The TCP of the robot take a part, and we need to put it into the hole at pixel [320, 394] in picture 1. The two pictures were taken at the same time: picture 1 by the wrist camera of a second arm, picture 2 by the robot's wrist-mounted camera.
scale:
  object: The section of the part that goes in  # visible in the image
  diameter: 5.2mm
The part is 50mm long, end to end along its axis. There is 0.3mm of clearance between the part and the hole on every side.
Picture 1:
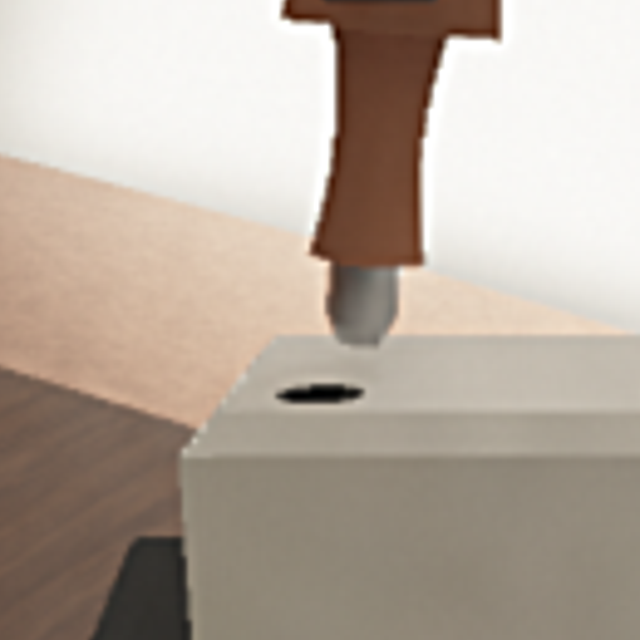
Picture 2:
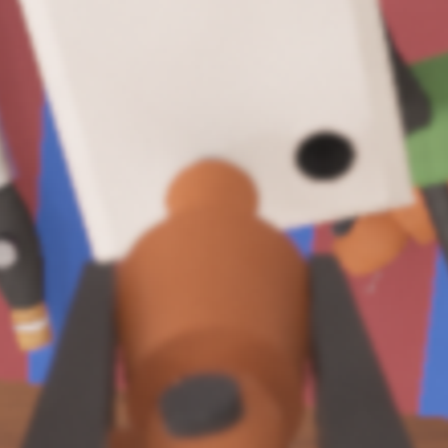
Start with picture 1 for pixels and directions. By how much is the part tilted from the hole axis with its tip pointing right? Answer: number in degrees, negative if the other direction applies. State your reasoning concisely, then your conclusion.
Tip at (358, 342)
20 mm back along its center line: (387, 60)
If it were straight, that would be at (353, 58)
The difference has a component of 33.8 px right
At about 14.66 px/mm, that's 33.8 / 14.66 = 2.3 mm
Its rear end leans asin(2.3 / 20) = 7° that way, so its tip points left
Answer: -7

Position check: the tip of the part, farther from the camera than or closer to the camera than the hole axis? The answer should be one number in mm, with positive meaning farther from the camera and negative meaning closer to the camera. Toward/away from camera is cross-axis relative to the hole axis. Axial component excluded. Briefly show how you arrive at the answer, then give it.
Picture 1: tip at (358, 342), hole at (320, 394)
Picture 2: tip at (211, 171), hole at (325, 156)
Let g be the gap along the axis, d the offset away from picture 1's camera, and s the offset to the right in picture 1
s ≈ 2.7 mm
In picture 1 it looks 3.6 mm out along the axis: 0.97 g + 0.23 d = 3.6
In picture 2 it looks -9.9 mm across the axis (right is positive): -0.98 d - 0.18 s = -9.9
Solving: g = 1.4 mm, d = 9.6 mm
Answer: 9.6

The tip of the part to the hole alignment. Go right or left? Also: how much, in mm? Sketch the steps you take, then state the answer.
Tip at (358, 342), hole at (320, 394)
Gap along the axis ≈ 1.5 mm
Pushed straight in, it lands at (359, 362)
Its miss has a component of 39.3 px right
Scale that way ≈ 14.7 px/mm
Offset = 39.3 / 14.7 = 2.7 mm
Answer: 2.7 mm left
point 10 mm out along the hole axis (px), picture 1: (316, 241)
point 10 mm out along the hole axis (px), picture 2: (333, 219)
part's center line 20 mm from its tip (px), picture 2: (213, 281)
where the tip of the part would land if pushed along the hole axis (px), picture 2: (211, 162)
